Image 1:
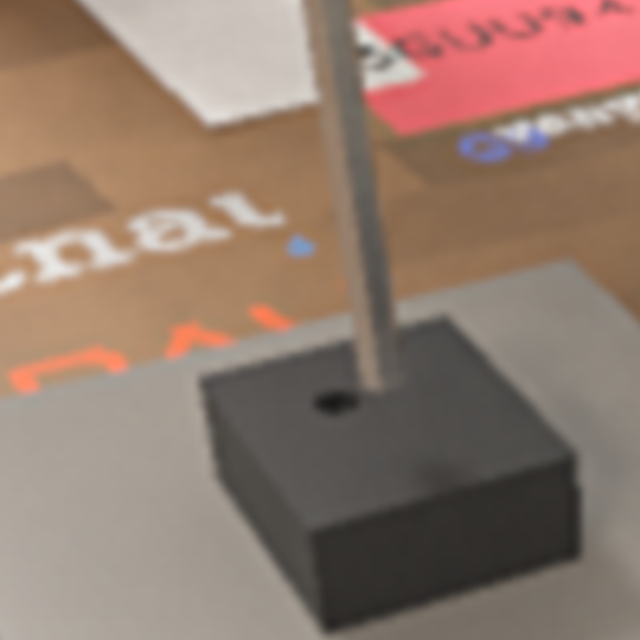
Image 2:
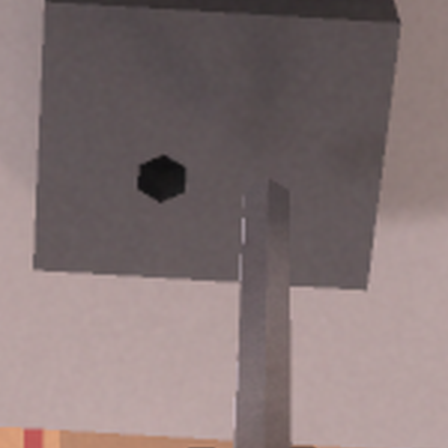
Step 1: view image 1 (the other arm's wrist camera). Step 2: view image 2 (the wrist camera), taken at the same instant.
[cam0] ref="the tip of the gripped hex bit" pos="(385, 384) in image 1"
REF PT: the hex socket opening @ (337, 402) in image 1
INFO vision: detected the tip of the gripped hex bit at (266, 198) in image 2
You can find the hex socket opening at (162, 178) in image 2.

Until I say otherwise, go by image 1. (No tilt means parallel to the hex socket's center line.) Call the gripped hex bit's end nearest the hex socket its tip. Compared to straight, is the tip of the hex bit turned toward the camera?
Yes

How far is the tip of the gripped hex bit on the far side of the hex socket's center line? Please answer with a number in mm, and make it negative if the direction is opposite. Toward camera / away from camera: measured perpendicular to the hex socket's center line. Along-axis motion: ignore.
-8.3

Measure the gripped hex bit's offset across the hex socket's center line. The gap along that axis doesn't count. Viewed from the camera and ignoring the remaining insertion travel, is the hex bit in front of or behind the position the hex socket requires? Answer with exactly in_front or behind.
in_front

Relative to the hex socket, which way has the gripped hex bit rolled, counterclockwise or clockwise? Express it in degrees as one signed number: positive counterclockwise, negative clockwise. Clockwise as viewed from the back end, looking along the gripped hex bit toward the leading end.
0

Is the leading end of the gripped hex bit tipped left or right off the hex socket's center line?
right
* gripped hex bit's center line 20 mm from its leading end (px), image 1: (355, 187)
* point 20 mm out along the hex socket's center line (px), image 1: (313, 220)
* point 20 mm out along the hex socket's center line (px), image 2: (162, 295)
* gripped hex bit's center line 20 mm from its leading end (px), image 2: (263, 324)
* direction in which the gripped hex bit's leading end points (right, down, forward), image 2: [0.09, -0.37, 0.92]
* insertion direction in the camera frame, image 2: [0.02, -0.36, 0.93]
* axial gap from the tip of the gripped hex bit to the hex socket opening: 6.3 mm
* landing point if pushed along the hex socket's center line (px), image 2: (262, 165)
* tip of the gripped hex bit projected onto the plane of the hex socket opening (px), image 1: (391, 439)

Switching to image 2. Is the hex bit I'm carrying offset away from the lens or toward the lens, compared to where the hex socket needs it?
It's offset toward the lens.

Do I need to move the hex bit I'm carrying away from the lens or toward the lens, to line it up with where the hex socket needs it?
I need to move it away from the lens.

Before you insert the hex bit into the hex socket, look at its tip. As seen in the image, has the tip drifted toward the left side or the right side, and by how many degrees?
The right side, 4 degrees
